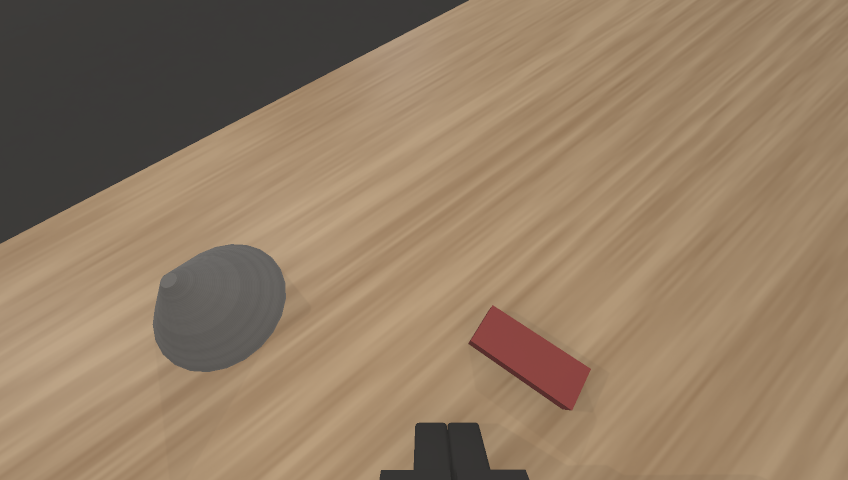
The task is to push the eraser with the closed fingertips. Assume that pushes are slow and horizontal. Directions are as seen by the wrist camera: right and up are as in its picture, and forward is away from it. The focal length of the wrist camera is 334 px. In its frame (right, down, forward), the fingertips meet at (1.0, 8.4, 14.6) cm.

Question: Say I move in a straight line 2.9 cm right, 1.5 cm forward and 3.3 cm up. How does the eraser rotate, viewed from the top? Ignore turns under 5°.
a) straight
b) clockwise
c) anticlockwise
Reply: b

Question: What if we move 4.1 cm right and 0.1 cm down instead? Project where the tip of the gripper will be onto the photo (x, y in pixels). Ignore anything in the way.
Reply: (540, 436)
